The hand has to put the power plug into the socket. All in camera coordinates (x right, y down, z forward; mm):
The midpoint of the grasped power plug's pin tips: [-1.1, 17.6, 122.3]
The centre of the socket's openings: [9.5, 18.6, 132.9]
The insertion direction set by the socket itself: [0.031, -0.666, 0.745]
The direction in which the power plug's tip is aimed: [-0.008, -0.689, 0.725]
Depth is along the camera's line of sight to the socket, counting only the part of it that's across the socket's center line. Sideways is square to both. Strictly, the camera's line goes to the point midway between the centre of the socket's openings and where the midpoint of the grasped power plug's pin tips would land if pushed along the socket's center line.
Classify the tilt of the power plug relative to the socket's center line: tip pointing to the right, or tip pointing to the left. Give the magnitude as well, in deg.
Left, 2 degrees

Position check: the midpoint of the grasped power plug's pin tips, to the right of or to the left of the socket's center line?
Left

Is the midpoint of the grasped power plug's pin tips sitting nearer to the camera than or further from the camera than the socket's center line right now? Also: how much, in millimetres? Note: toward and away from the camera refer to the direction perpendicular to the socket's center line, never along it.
Nearer, 8.0 mm

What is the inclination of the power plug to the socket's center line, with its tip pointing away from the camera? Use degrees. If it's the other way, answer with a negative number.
-2
